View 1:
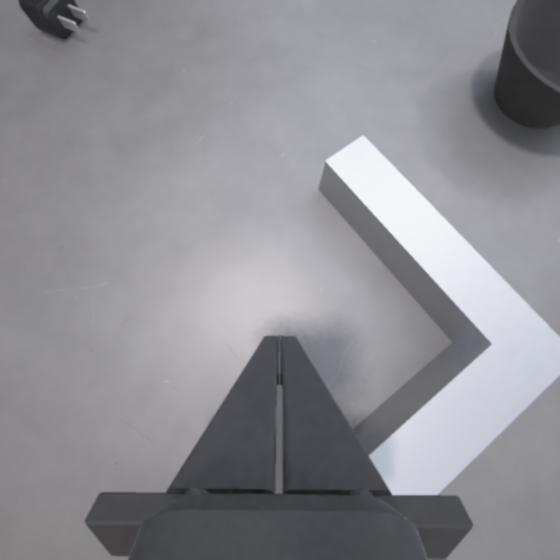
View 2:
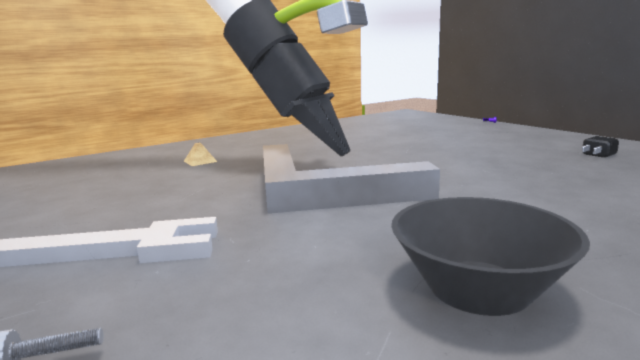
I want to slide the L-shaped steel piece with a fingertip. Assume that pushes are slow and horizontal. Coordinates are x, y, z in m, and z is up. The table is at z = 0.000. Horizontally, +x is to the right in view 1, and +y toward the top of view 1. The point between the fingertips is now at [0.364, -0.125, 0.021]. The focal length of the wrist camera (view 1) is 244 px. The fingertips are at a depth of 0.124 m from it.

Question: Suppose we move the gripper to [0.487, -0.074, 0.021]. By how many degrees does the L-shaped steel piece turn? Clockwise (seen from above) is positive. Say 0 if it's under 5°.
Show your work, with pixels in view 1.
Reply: The push goes from [280, 340] to [501, 244].
In view 1, it goes mostly right.
The center of mass is at [417, 330]. Projected to the push's height, it's at [425, 330].
The push's line passes above the center of mass.
Pushing right, above the center of mass, turns it clockwise.
Answer: 21
